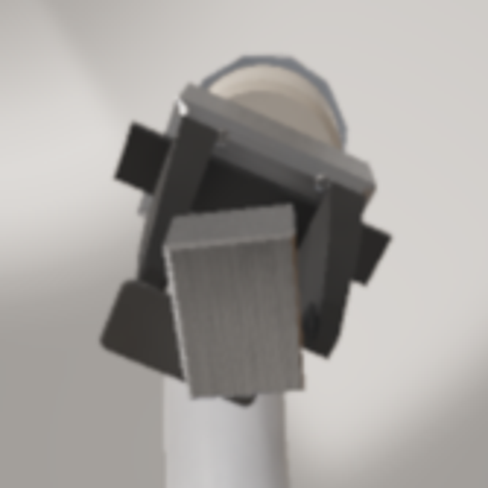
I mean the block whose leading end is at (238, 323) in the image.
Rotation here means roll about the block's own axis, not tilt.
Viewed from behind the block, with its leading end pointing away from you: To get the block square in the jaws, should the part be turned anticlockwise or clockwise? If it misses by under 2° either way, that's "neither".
anticlockwise
